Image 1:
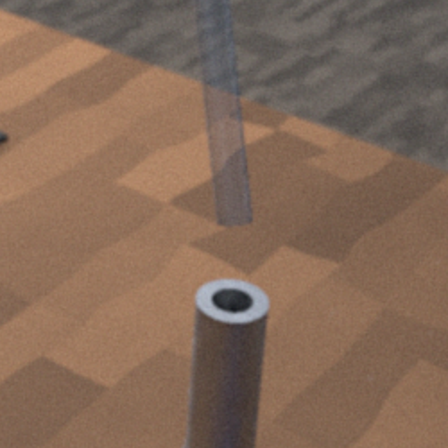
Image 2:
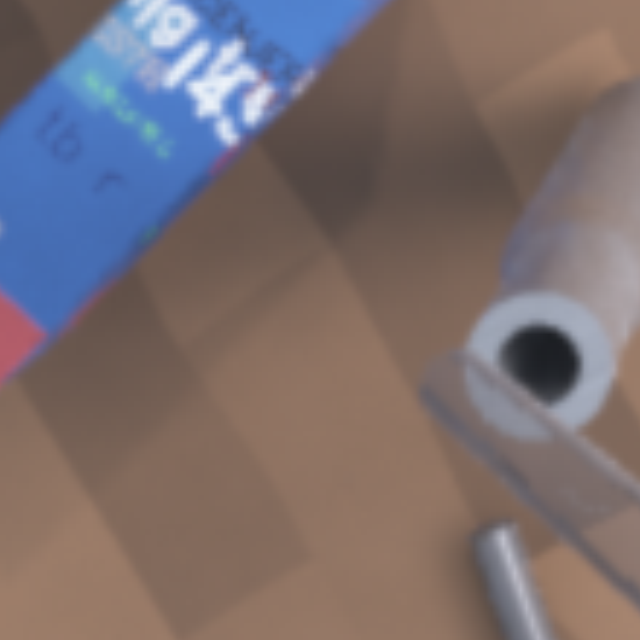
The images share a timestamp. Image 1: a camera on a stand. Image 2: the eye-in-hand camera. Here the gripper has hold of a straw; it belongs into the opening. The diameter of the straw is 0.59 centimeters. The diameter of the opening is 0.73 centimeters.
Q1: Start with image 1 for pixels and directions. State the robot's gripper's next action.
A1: Swing the straw's tail end 11° right and 19° closer to the camera, pivoting on its leading end. Shift the straw 0.7 mm right and 5.2 mm farther from the camera. Then guide it straight in.
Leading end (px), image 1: [234, 221]
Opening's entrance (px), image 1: [232, 300]
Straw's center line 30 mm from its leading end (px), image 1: [215, 40]
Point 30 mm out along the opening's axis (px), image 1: [245, 149]
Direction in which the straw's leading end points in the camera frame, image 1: [0.12, 0.99, 0.10]
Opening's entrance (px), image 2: [538, 366]
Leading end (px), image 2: [456, 385]
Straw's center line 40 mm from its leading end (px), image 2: [604, 514]
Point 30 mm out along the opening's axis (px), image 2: [494, 461]
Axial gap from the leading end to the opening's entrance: 19.3 mm
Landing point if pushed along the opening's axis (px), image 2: [487, 330]
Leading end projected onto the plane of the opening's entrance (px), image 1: [226, 318]
